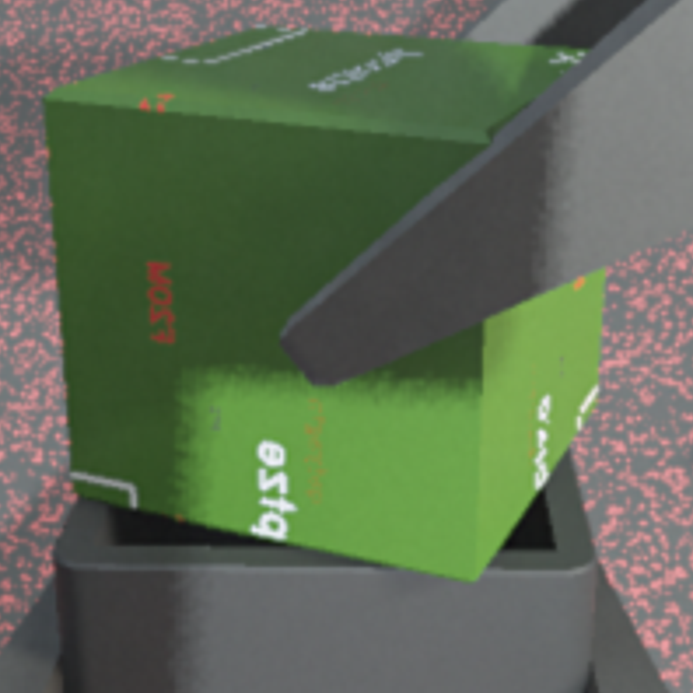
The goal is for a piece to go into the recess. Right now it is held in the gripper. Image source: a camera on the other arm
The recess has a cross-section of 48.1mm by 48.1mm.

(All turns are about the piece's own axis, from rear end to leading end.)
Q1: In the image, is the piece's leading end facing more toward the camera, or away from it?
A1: away
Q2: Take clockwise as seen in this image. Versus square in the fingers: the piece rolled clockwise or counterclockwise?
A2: clockwise
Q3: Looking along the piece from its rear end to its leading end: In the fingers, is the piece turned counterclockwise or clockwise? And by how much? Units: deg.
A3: clockwise, 22°
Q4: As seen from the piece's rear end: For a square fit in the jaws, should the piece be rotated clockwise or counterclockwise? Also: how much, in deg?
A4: counterclockwise, 22°
